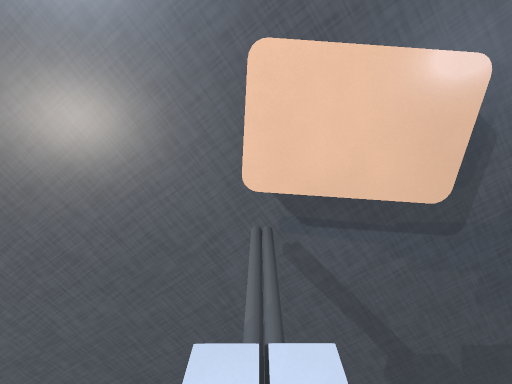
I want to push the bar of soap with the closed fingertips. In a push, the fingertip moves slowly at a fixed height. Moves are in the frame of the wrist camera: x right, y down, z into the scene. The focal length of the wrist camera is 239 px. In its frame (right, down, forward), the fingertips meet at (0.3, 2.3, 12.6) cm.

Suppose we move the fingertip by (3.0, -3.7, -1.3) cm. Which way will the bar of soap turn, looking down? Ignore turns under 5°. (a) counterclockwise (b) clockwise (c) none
c

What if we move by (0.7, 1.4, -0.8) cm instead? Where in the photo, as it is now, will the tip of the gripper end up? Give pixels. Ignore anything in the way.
(277, 265)
